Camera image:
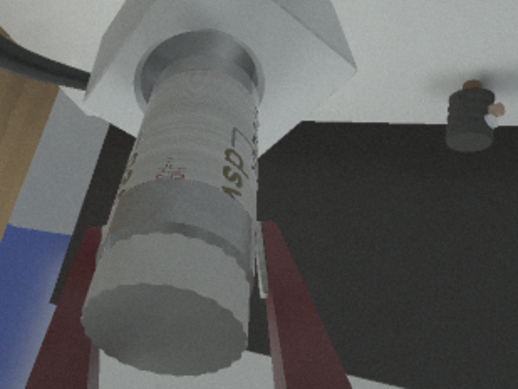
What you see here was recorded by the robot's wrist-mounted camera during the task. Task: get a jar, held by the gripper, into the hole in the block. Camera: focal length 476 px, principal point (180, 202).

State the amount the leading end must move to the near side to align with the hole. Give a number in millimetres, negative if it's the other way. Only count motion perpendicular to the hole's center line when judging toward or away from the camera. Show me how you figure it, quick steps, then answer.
Leading end at (205, 101), hole at (198, 89)
Gap along the axis ≈ 2.2 mm
Pushed straight in, it lands at (205, 97)
Its miss has a component of 8.1 px to the far side
Scale that way ≈ 2.6 px/mm
Offset = 8.1 / 2.6 = 3.1 mm
So: 3.1
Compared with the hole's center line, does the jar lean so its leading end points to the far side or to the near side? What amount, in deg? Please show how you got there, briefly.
Leading end at (205, 101)
50 mm back along its center line: (186, 207)
If it were straight, that would be at (204, 219)
The difference has a component of 10.1 px to the near side
At about 2.62 px/mm, that's 10.1 / 2.62 = 3.9 mm
Its rear end leans asin(3.9 / 50) = 4° that way, so its leading end points to the far side
So: 4° to the far side
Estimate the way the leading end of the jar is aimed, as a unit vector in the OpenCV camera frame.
[0.13, -0.68, 0.72]
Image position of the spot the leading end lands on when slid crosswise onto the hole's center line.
(198, 93)
